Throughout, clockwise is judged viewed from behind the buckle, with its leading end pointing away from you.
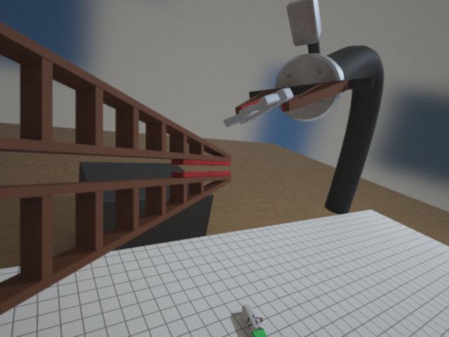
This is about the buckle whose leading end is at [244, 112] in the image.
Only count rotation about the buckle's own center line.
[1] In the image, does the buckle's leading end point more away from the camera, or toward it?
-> toward
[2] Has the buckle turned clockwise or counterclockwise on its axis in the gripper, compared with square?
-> clockwise
